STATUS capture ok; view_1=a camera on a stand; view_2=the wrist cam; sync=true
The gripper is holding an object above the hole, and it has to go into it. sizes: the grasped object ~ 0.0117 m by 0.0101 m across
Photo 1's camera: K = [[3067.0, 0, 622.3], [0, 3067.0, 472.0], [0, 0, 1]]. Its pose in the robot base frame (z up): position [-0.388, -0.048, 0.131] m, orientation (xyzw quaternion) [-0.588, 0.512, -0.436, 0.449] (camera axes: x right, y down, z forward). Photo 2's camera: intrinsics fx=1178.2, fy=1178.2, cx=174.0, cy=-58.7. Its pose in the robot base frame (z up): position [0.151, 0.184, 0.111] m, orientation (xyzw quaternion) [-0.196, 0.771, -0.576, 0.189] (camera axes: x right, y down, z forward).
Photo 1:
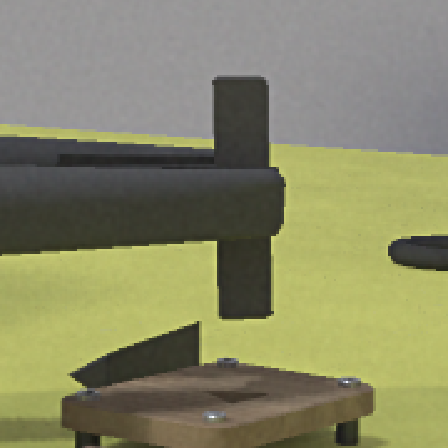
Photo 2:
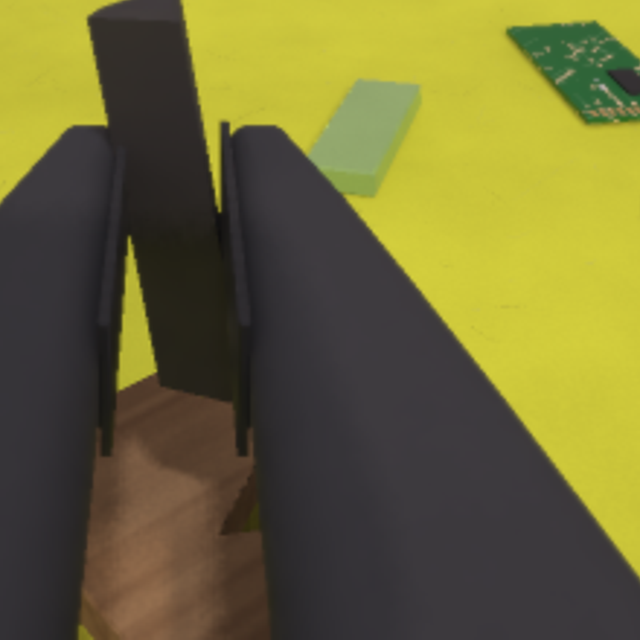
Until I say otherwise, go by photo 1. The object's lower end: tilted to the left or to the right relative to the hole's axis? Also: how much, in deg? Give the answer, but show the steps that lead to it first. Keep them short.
Lower end at [240, 318]
30 mm back along its center line: [236, 168]
If it were straight, that would be at [244, 170]
The difference has a component of 7.5 px to the left
At about 5.04 px/mm, that's 7.5 / 5.04 = 1.5 mm
Its top leans asin(1.5 / 30) = 3° that way, so its lower end points to the right
Answer: right, 3°
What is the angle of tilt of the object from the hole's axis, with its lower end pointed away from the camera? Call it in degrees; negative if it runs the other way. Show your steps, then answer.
If it were straight, the object would be seen about 80° from end-on
It's seen about 85° from end-on
Its top leans 85 - 80 = 5° further from the camera, so its lower end points nearer to the camera
Answer: -5
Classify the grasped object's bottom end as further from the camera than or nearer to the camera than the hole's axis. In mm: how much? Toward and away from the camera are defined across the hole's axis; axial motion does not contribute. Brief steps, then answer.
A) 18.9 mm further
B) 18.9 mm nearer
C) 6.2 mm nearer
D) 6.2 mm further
Photo 1: lower end at [240, 318], hole at [235, 395]
Photo 2: lower end at [217, 383], hole at [273, 500]
Let g be the gap along the axis, d the offset away from photo 1's camera, and s the offset to the right in photo 1
s ≈ 0.5 mm
In photo 1 it looks 15.6 mm out along the axis: 0.98 g + 0.2 d = 15.6
In photo 2 it looks -5.8 mm across the axis (right is positive): -0.96 d + 0.29 s = -5.8
Solving: g = 14.7 mm, d = 6.2 mm
Answer: D
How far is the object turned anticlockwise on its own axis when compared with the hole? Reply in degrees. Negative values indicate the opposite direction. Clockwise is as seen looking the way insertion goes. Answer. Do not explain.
-36
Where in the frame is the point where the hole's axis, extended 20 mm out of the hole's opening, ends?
[238, 297]
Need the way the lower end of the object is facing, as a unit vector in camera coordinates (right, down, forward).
[0.01, 0.99, 0.14]
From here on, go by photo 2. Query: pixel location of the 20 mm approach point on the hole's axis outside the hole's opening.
[265, 355]
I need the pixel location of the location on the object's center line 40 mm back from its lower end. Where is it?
[160, 73]
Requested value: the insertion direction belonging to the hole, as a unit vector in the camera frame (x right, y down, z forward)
[0.07, 0.96, 0.27]
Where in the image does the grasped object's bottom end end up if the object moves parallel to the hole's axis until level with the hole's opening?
[224, 488]
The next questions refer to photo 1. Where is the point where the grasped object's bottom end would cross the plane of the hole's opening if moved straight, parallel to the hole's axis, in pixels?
[238, 389]
